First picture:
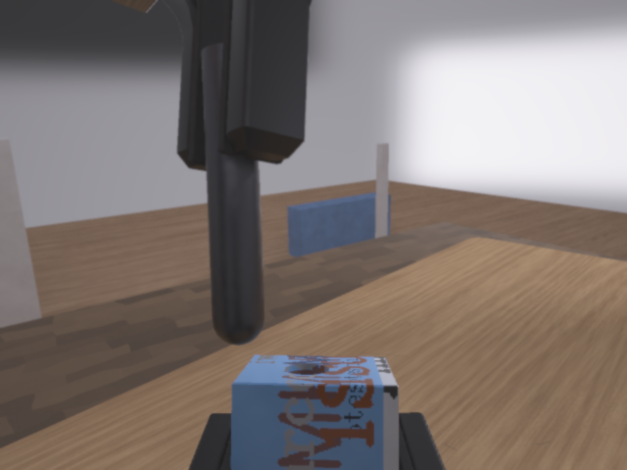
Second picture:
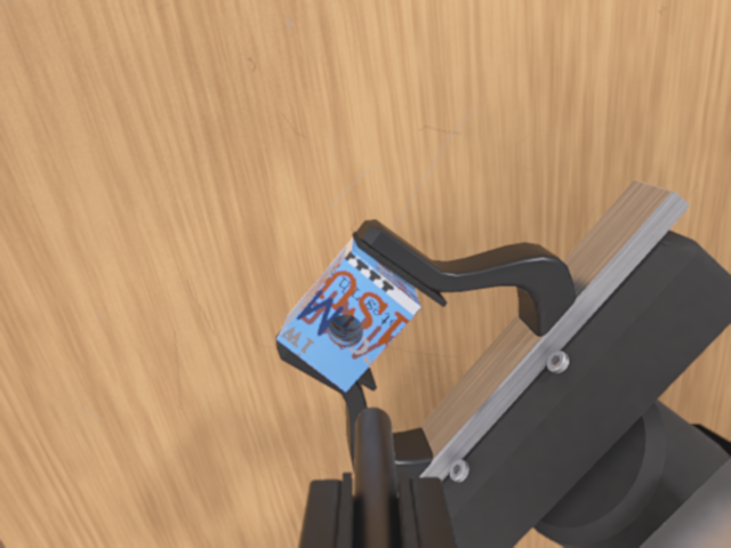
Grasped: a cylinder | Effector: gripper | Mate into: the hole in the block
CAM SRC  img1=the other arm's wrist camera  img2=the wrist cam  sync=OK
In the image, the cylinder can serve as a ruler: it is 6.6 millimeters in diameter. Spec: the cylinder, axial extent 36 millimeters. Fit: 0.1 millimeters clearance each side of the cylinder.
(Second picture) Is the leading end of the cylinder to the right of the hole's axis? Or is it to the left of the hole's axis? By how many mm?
right, 5.7 mm
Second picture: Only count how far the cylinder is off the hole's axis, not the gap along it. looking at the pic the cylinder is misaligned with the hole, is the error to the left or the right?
to the right
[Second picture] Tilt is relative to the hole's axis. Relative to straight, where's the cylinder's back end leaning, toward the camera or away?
It's leaning away from the camera.
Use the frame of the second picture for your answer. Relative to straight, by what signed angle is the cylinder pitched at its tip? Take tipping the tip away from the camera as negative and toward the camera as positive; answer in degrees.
+3°
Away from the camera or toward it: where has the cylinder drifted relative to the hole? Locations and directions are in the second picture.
Away from it
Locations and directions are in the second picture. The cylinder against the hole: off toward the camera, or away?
away
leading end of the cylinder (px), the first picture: (239, 344)
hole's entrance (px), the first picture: (306, 369)
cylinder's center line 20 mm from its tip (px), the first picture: (233, 184)
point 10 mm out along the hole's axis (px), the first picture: (307, 303)
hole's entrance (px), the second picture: (345, 331)
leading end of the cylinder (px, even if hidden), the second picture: (373, 416)
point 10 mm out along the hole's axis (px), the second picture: (343, 350)
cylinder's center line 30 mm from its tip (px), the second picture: (376, 536)
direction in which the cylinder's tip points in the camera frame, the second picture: [0.00, -0.28, 0.96]
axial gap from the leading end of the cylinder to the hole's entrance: 6.3 mm
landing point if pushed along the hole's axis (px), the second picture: (372, 400)
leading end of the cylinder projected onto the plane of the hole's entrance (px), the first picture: (239, 394)
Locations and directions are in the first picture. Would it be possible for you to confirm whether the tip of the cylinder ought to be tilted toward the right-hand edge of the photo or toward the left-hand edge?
It ought to be tilted toward the left-hand edge.
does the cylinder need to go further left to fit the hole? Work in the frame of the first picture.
no
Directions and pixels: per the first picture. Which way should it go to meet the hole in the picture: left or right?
Right
